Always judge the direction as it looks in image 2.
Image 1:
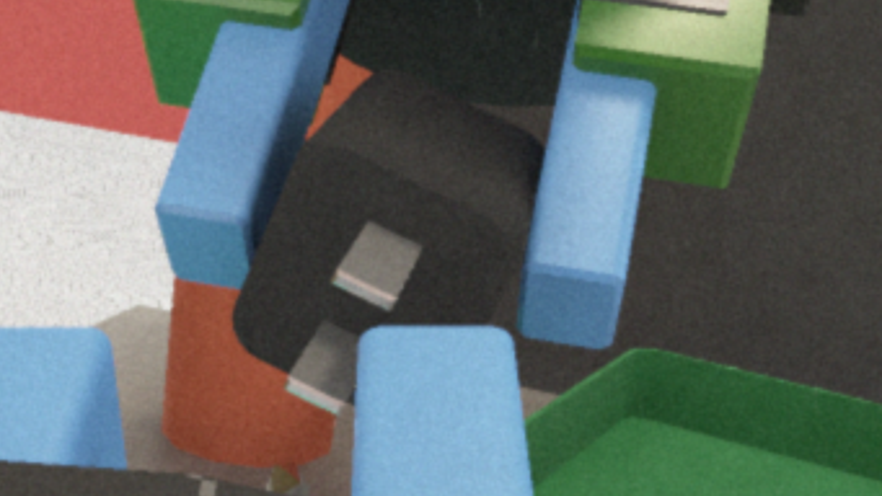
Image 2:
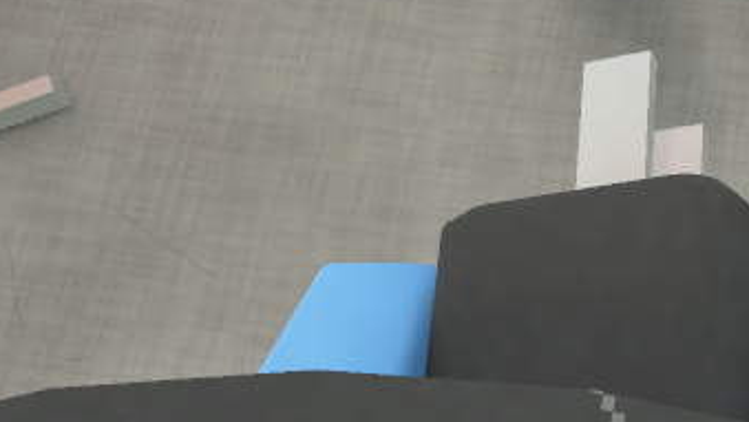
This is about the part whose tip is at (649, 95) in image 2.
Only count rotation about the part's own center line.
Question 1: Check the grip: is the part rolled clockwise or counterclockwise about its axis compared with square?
counterclockwise
